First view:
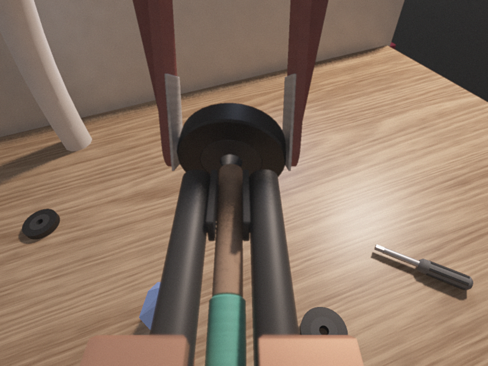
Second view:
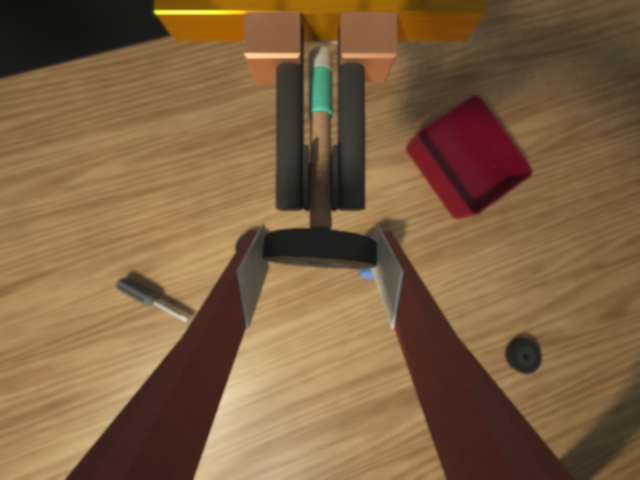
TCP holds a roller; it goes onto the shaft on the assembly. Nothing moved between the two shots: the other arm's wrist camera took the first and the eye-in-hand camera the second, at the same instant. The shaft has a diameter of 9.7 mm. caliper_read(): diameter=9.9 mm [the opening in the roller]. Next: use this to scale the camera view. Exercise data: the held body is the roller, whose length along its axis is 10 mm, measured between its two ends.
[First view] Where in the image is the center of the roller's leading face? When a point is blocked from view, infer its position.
(231, 162)

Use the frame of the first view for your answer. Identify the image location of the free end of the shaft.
(231, 170)

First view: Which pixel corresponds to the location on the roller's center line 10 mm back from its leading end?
(232, 145)

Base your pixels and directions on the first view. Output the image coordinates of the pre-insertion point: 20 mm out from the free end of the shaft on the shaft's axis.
(231, 138)

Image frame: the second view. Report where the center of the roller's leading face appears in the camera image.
(320, 240)

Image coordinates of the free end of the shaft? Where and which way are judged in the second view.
(320, 229)

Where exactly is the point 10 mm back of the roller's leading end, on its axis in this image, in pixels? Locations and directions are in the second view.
(319, 263)

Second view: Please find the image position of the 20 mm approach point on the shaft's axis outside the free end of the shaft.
(320, 276)

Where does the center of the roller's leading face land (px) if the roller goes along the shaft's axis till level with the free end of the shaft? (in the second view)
(320, 229)

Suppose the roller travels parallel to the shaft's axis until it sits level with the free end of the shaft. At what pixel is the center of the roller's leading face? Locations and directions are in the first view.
(230, 170)

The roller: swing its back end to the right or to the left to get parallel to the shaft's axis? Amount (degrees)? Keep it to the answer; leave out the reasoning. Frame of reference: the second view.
Right, 4°

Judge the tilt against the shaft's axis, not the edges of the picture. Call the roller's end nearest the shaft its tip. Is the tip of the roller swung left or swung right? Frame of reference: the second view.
It's swung right.

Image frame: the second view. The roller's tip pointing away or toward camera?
away

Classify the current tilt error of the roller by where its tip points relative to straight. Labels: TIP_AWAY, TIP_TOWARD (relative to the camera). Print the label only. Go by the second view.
TIP_AWAY
